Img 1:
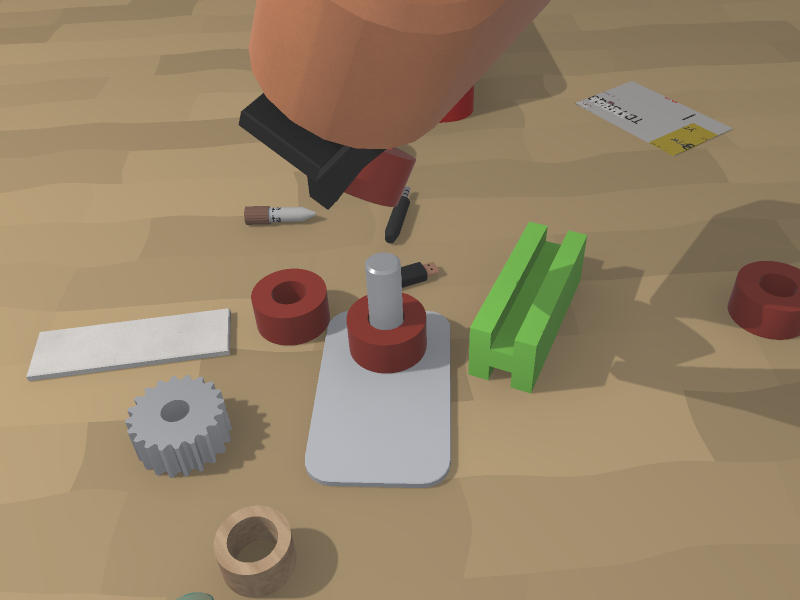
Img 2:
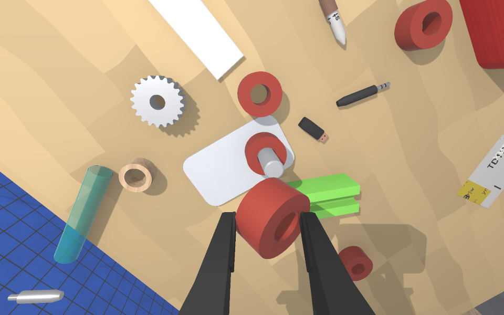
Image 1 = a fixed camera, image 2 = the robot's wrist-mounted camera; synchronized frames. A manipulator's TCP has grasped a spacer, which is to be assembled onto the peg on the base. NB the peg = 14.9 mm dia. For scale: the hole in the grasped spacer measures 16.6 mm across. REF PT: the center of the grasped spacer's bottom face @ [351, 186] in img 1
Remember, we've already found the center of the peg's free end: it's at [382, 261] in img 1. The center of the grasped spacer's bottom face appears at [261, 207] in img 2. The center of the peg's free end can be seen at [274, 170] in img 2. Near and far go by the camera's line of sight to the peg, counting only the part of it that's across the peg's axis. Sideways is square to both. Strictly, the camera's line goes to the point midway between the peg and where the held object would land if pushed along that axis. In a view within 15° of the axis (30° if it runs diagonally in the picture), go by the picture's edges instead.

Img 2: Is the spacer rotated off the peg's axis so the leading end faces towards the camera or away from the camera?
towards

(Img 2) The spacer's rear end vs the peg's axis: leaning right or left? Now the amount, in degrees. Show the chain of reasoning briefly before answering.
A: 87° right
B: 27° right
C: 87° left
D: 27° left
Leading end at [261, 207]
10 mm back along its center line: [275, 217]
If it were straight, that would be at [264, 218]
The difference has a component of 9.3 px right
At about 2.03 px/mm, that's 9.3 / 2.03 = 4.6 mm
Its rear end leans asin(4.6 / 10) = 27° that way, so its leading end points left
Answer: B

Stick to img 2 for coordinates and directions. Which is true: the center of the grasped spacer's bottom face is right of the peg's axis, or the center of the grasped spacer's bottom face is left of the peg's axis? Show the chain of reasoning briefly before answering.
Leading end at [261, 207], peg at [274, 170]
Gap along the axis ≈ 46.7 mm
Pushed straight on, it lands at [251, 172]
Its miss has a component of 21.9 px left
Scale that way ≈ 1.38 px/mm
Offset = 21.9 / 1.38 = 15.9 mm
Answer: left

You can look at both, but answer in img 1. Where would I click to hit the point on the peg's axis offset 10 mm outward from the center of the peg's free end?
[381, 242]

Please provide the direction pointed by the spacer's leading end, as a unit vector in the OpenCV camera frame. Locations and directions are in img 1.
[-0.38, 0.89, 0.26]

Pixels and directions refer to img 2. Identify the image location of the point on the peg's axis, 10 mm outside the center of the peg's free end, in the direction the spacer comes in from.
[277, 176]

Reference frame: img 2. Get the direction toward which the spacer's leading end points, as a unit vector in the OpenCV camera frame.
[-0.64, -0.39, 0.66]

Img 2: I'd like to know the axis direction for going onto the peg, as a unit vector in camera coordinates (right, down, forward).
[-0.12, -0.33, 0.94]

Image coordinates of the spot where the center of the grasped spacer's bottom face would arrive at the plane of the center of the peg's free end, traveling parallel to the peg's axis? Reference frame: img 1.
[360, 285]

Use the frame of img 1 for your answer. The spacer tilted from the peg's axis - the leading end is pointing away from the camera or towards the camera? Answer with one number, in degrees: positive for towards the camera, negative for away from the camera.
23
